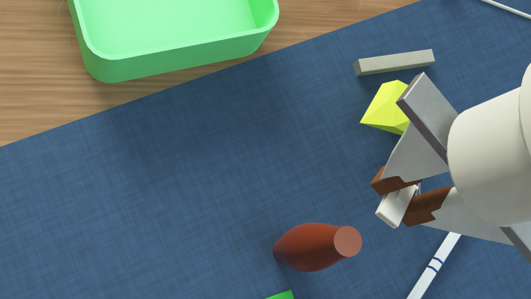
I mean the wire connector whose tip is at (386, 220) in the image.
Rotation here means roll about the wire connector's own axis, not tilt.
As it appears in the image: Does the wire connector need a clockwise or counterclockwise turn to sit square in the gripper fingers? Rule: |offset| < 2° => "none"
clockwise
